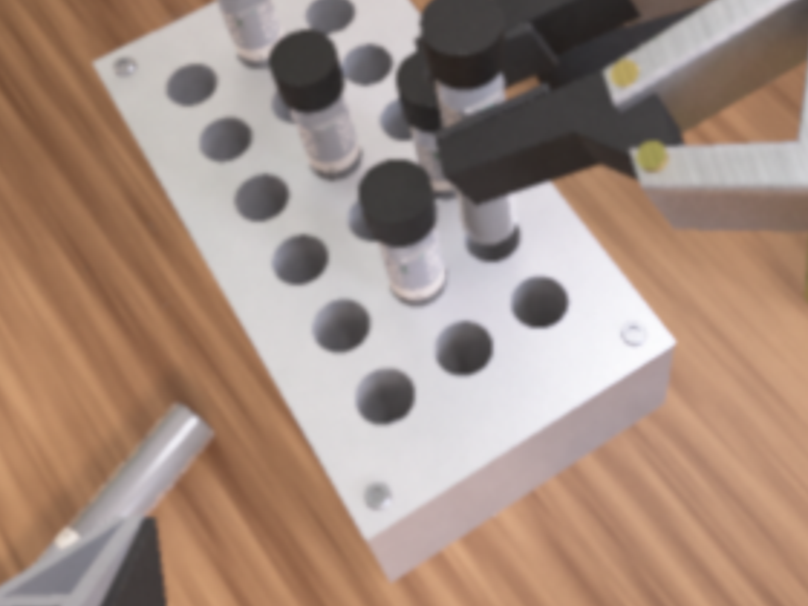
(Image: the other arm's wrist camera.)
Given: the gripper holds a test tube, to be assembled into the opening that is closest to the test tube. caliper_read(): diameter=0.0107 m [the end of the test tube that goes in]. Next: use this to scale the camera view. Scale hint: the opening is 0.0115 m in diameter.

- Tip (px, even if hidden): (488, 222)
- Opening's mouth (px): (492, 237)
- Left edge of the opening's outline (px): (463, 241)
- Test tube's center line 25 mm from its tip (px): (479, 154)
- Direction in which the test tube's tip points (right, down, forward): [0.04, 0.52, 0.85]
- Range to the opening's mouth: 24.4 cm
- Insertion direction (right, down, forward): [0.04, 0.52, 0.85]
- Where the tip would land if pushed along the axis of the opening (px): (490, 237)
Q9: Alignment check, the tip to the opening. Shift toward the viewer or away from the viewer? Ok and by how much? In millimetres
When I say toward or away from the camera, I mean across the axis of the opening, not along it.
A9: 0 mm
